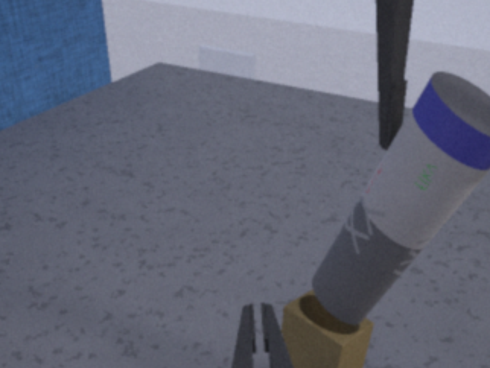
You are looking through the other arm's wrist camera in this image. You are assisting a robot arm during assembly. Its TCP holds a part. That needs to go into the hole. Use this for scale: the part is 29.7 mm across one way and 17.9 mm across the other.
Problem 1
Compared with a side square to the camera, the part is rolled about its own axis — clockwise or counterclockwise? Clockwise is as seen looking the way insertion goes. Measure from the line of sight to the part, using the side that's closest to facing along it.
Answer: Clockwise
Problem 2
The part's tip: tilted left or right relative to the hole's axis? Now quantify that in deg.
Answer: Left, 15°
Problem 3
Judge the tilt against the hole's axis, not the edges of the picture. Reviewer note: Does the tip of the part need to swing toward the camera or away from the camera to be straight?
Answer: The tip needs to swing 17° toward the camera.
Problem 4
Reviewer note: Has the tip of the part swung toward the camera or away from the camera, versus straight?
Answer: The tip has swung 17° away from the camera.
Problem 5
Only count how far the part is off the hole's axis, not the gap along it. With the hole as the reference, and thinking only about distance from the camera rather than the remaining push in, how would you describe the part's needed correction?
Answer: Closer to the camera
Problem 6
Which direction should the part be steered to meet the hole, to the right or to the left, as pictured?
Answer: It should be steered to the left.
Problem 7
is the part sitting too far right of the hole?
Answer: yes
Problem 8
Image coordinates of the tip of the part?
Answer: (337, 297)
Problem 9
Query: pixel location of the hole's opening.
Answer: (328, 313)
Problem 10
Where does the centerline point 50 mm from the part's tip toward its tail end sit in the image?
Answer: (387, 227)
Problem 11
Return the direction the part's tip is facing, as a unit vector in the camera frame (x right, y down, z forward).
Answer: [-0.23, 0.50, 0.83]
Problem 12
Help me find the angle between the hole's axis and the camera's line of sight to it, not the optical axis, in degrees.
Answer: 51°
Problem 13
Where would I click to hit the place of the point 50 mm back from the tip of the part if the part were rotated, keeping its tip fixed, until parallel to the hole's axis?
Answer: (357, 195)
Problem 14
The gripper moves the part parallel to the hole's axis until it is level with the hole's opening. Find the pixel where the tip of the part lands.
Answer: (335, 307)
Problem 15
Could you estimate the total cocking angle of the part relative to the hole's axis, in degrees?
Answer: 22°
